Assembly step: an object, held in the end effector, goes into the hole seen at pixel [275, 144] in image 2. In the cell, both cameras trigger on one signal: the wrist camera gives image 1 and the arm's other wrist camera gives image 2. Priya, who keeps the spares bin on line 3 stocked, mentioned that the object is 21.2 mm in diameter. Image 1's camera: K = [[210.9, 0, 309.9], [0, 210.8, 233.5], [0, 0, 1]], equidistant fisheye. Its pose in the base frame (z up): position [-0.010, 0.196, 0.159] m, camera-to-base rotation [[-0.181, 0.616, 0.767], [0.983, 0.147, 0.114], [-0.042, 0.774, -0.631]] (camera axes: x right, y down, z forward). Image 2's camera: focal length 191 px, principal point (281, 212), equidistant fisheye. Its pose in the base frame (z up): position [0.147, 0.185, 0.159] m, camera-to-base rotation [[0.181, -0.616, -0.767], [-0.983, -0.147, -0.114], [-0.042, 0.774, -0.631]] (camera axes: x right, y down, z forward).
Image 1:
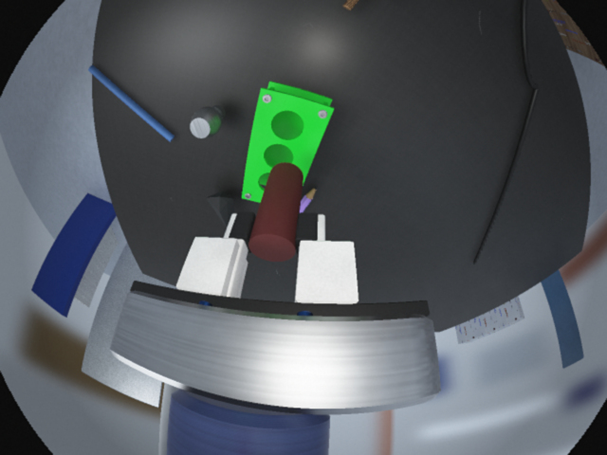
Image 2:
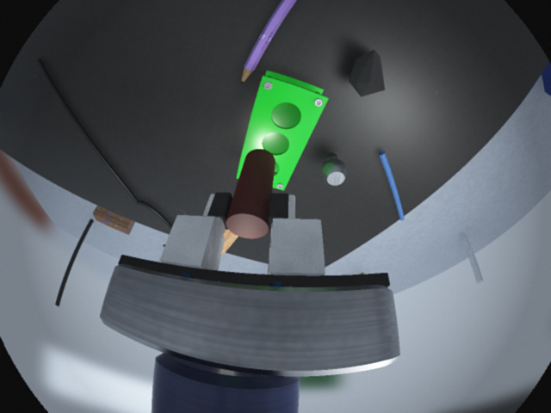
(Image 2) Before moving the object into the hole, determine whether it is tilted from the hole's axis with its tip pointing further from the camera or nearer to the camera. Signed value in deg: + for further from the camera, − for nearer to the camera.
0
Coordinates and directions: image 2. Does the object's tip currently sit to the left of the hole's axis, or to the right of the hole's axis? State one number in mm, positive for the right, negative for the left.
-8.9
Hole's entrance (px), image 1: (278, 157)
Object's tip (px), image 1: (286, 176)
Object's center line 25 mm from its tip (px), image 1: (280, 203)
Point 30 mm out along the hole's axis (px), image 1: (270, 181)
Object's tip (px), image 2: (260, 161)
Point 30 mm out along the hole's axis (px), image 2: (272, 167)
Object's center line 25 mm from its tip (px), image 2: (254, 186)
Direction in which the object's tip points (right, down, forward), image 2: [0.04, -0.77, 0.63]
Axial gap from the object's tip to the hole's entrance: 24.3 mm
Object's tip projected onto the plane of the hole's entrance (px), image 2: (264, 143)
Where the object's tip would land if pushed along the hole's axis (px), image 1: (290, 157)
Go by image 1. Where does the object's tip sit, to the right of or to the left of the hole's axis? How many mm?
8.7 mm right
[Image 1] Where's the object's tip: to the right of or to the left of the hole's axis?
Right
